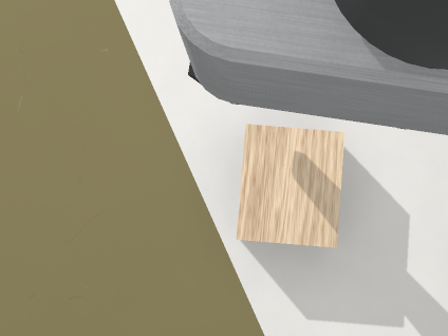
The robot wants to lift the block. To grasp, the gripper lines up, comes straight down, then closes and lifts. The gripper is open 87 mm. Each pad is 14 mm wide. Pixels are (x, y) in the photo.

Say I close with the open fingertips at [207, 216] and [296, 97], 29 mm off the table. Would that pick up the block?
No
